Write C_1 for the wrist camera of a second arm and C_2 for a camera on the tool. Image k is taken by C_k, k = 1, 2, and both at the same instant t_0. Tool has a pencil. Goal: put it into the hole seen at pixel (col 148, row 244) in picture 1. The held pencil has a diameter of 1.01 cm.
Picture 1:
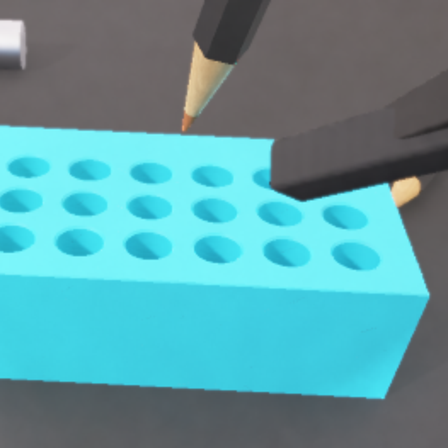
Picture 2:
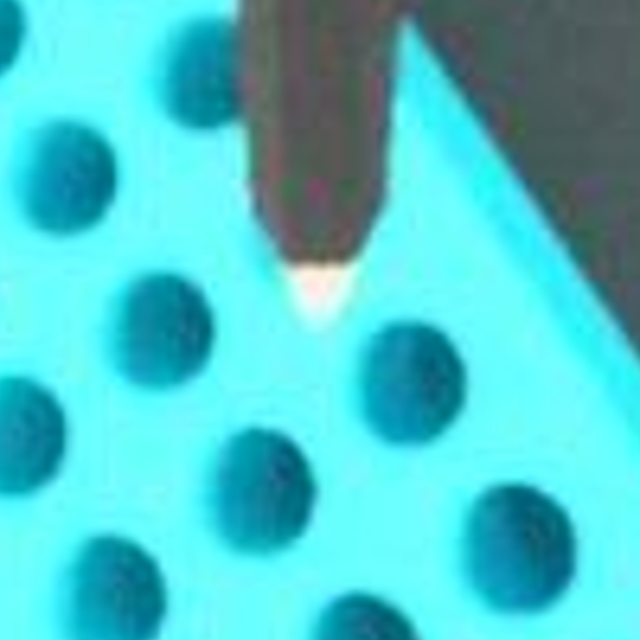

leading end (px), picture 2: [318, 320]
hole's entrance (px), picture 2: [405, 382]
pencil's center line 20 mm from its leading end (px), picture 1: [216, 52]
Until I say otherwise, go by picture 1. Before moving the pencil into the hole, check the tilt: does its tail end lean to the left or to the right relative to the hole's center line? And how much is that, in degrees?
12 deg right
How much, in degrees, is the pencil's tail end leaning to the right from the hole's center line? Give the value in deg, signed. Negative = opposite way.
12
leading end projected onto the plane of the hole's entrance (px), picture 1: [172, 252]
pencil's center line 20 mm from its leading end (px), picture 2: [318, 220]
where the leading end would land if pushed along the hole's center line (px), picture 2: [395, 309]
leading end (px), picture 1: [184, 129]
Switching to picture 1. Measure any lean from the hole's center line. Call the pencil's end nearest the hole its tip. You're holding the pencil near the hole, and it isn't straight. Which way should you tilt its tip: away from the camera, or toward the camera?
toward
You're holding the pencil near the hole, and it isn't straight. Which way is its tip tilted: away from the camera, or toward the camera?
away
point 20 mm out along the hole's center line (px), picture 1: [154, 166]
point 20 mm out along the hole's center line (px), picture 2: [357, 396]
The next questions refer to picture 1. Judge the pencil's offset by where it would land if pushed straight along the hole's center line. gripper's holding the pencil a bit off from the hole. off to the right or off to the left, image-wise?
to the right
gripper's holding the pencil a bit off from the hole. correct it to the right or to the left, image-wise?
to the left
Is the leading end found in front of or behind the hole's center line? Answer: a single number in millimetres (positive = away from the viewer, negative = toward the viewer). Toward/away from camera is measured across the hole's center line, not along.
-3
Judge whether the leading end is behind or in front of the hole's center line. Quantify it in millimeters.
3 mm in front
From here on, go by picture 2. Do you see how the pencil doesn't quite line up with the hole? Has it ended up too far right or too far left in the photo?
It's ended up too far left.
